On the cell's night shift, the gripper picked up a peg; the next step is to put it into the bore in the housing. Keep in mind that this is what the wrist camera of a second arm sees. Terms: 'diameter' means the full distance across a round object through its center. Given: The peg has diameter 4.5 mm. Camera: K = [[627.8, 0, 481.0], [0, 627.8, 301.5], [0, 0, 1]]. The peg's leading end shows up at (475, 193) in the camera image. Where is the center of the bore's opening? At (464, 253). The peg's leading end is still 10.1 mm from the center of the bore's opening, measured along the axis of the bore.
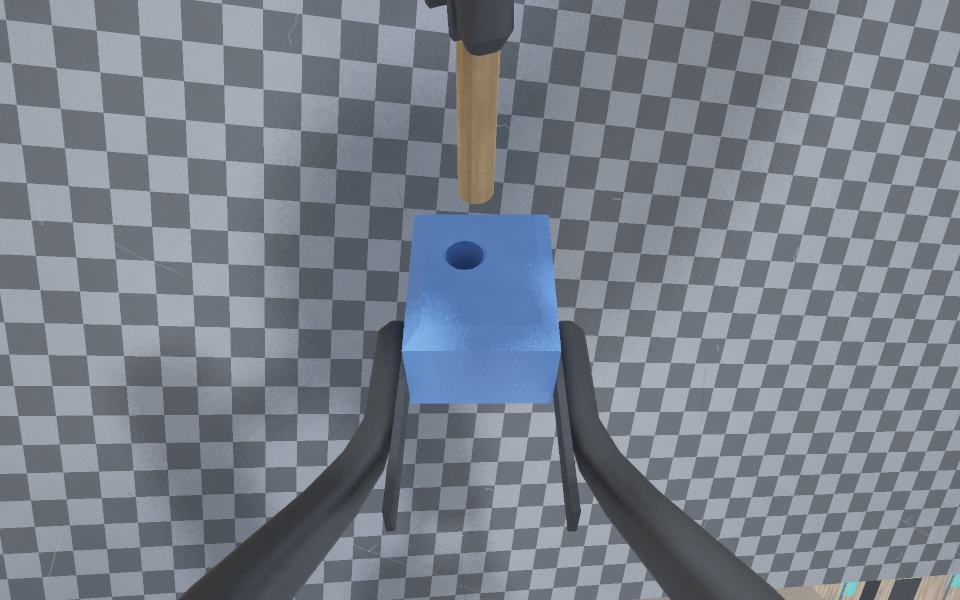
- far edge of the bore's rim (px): (464, 239)
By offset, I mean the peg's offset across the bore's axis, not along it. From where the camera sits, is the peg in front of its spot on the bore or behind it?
behind
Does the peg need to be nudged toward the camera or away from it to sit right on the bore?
Toward it
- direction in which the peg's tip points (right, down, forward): [-0.02, 0.57, 0.82]
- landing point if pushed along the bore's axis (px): (476, 247)
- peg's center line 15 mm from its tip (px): (477, 94)
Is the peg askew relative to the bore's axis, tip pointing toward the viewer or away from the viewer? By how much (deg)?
away, 3°
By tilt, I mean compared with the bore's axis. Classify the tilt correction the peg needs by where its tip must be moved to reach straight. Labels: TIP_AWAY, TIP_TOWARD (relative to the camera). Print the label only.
TIP_TOWARD
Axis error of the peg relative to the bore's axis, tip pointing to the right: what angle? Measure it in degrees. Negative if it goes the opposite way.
-1
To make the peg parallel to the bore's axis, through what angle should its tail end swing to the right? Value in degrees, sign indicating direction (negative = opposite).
-1
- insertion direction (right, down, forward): [0.00, 0.61, 0.79]
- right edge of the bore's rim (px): (483, 252)
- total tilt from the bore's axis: 3°
